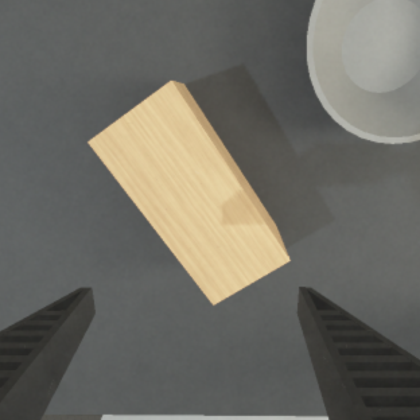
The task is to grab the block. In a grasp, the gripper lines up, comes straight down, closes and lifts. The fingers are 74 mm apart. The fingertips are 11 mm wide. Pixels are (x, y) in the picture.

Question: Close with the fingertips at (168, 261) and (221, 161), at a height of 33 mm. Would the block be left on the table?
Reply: Yes.
